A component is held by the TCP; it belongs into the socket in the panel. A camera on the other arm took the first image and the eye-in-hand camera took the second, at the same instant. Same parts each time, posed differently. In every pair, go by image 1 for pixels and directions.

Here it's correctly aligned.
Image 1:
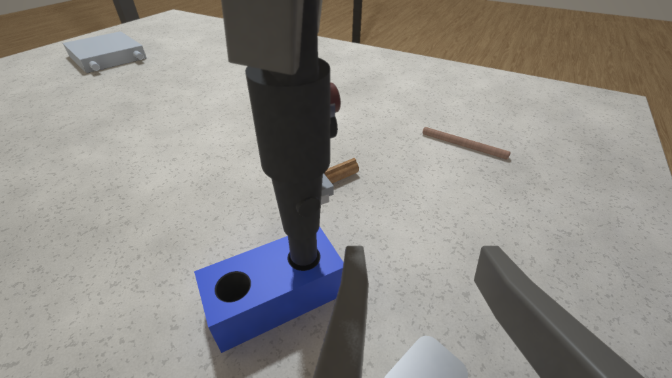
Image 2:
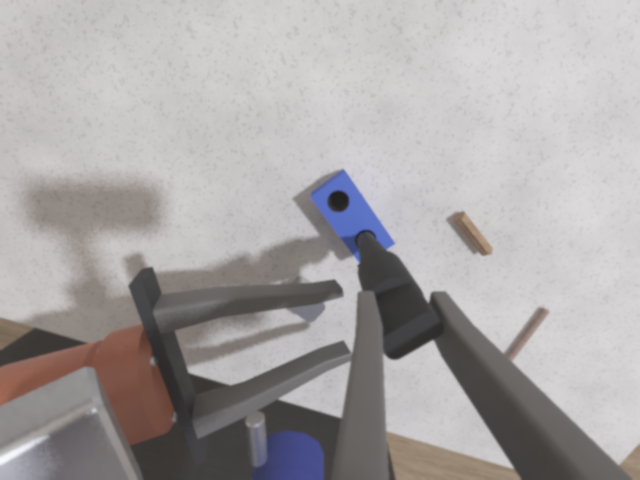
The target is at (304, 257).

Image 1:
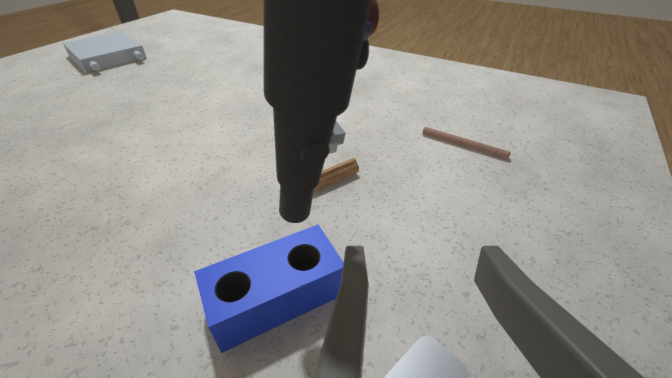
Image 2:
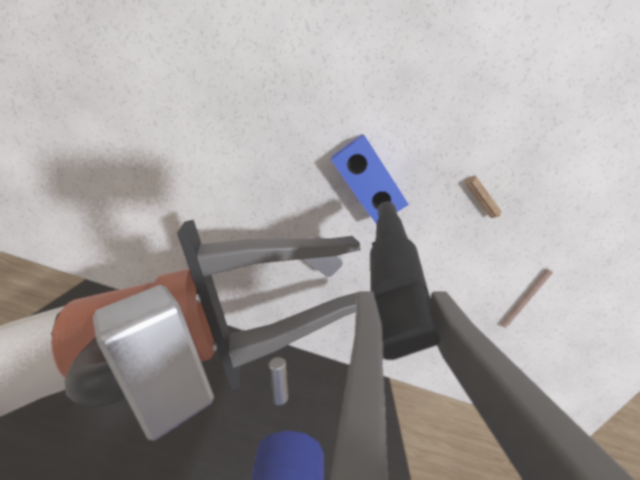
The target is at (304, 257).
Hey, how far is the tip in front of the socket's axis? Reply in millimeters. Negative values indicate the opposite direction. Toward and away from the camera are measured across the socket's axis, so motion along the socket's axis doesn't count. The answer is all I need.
0.4

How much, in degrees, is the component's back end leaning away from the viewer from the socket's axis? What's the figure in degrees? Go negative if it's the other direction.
-7
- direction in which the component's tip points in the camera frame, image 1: [-0.15, 0.67, 0.73]

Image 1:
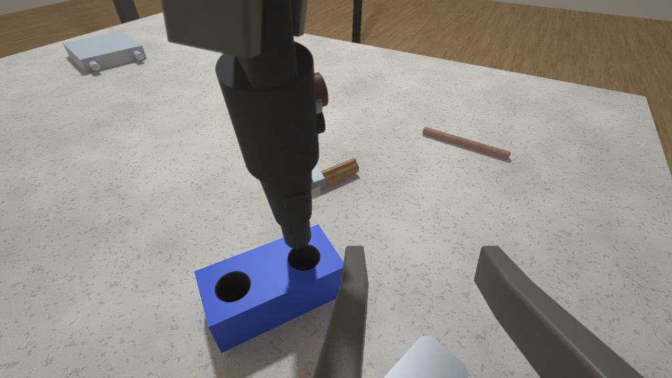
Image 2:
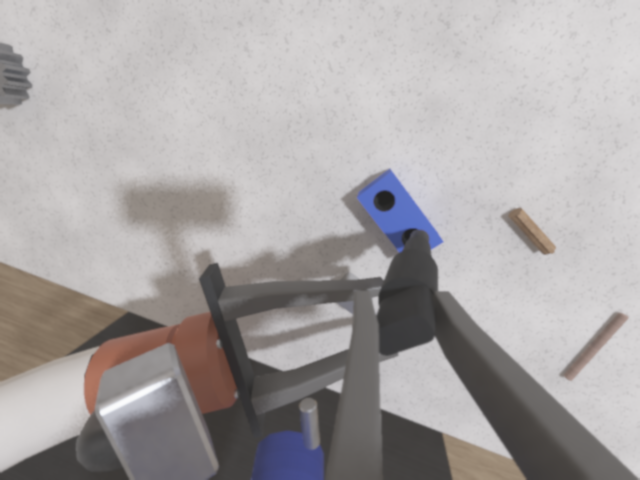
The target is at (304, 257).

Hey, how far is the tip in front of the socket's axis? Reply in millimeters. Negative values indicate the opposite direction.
-4.0

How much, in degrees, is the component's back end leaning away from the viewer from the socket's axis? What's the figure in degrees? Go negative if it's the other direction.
-10
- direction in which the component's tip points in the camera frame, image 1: [0.01, 0.61, 0.79]

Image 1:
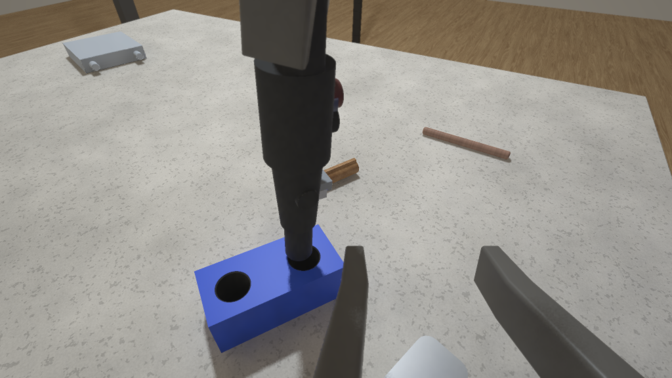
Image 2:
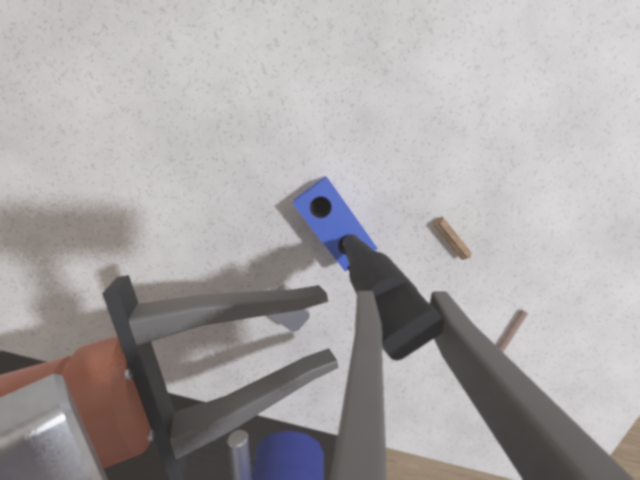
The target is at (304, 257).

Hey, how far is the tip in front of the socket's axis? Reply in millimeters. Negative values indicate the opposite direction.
-2.0

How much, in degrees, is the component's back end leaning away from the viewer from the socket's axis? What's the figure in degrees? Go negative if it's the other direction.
1
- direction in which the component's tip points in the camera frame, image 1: [-0.05, 0.77, 0.64]

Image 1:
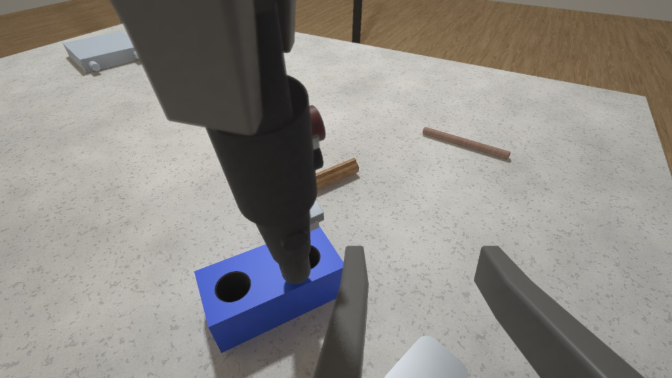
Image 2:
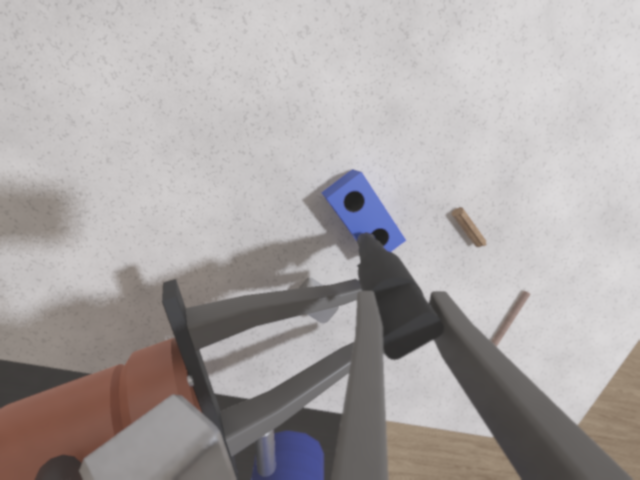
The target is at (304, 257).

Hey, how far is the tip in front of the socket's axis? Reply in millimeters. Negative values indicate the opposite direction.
10.0

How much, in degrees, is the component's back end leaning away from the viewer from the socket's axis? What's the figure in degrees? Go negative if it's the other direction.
-9
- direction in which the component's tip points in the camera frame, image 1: [0.03, 0.63, 0.78]
